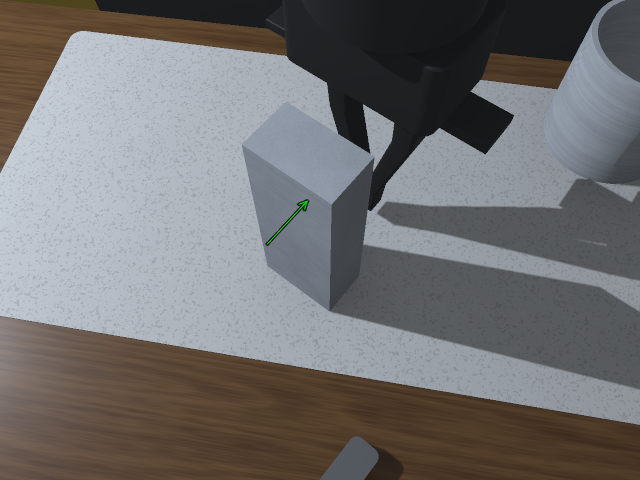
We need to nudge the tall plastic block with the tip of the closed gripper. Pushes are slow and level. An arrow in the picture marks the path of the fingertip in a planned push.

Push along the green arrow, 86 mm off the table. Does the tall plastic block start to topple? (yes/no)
yes
